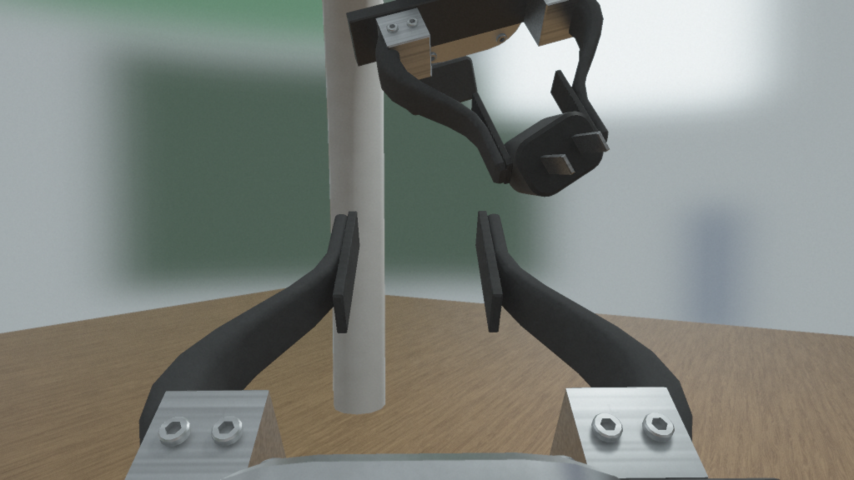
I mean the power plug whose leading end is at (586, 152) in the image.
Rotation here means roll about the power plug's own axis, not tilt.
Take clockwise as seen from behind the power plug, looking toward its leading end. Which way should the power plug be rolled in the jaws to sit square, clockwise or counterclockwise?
Counterclockwise
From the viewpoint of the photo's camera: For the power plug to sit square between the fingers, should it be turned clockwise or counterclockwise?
Clockwise
